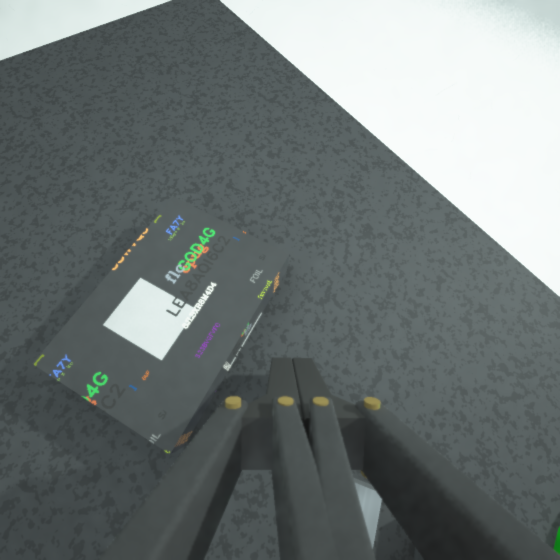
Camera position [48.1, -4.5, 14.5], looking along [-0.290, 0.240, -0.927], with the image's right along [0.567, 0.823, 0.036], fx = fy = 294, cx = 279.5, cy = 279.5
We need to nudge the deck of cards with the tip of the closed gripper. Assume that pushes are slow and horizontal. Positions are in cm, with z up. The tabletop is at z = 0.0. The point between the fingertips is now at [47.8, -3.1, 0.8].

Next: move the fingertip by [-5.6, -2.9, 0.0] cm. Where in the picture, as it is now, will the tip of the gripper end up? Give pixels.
[172, 308]

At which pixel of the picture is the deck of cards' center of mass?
[178, 310]

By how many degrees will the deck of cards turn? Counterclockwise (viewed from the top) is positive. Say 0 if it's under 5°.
0
